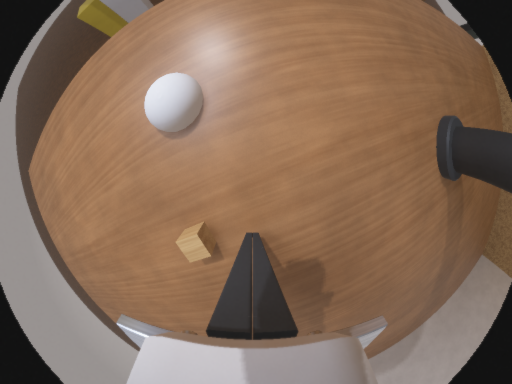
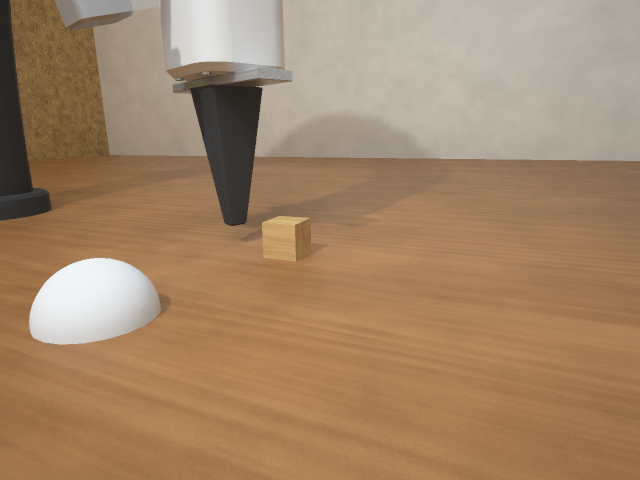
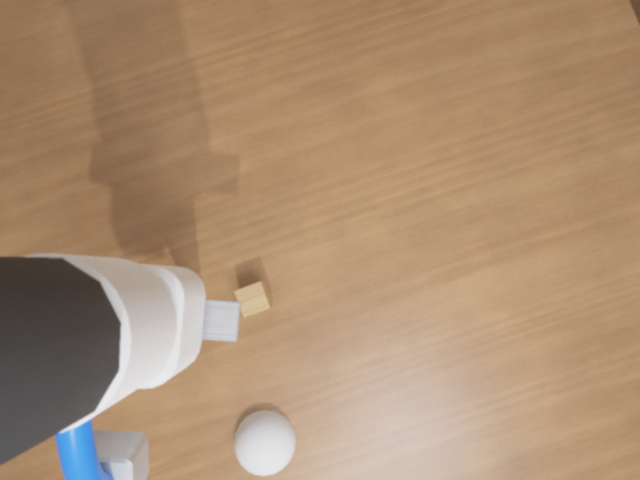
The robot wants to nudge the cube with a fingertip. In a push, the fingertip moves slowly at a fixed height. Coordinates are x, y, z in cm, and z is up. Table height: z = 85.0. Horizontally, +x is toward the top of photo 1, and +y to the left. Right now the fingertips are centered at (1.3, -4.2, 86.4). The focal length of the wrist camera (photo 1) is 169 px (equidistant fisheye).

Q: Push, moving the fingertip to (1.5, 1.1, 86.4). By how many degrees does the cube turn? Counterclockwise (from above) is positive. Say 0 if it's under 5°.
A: 33

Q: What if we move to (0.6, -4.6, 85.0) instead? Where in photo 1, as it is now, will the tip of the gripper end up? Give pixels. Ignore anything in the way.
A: (256, 237)
